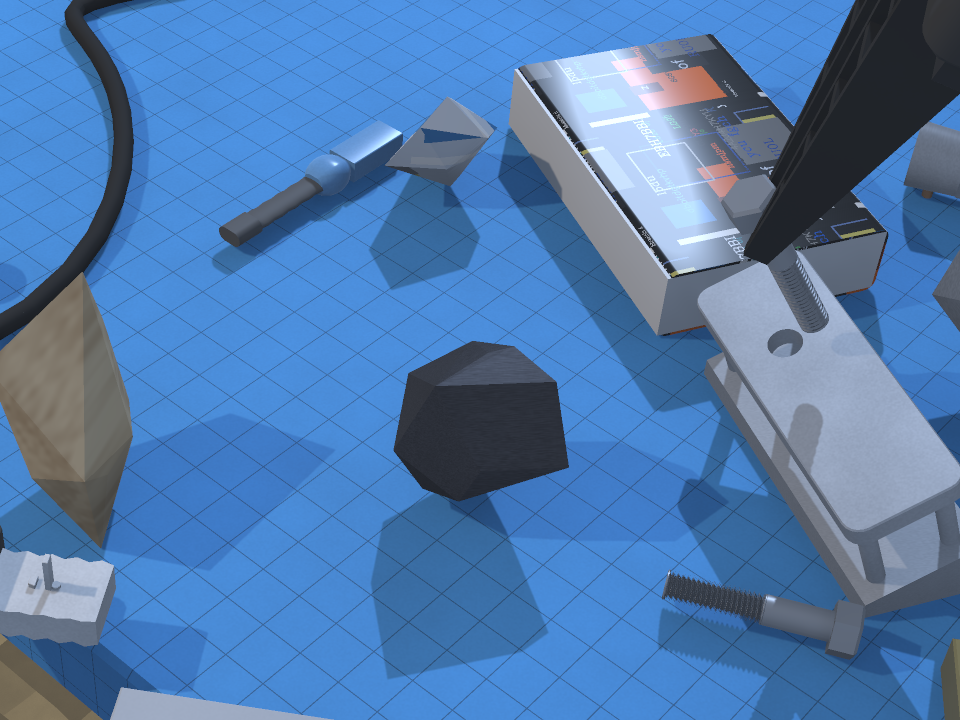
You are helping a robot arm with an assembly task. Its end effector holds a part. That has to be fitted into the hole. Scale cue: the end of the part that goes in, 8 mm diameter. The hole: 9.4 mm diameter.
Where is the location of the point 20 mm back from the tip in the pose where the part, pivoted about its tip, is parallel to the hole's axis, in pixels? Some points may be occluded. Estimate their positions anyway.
(802, 271)
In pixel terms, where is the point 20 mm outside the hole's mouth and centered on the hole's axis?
(772, 294)
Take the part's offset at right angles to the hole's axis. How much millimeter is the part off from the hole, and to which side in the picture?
9 mm to the right
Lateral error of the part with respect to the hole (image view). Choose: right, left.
Right
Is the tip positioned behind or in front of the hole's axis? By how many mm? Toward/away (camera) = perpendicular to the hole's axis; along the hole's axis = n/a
4 mm in front
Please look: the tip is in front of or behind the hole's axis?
In front
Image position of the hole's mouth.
(785, 343)
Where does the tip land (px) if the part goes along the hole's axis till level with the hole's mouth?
(820, 345)
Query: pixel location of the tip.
(814, 321)
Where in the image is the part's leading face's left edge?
(800, 327)
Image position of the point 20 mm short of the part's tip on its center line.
(788, 271)
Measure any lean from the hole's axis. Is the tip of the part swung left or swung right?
It's swung right.
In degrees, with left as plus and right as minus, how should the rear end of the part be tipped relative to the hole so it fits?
-10°
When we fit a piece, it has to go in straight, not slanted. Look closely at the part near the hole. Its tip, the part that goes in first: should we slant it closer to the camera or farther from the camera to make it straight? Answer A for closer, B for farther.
B
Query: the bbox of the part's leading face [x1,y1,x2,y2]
[800, 310, 829, 333]
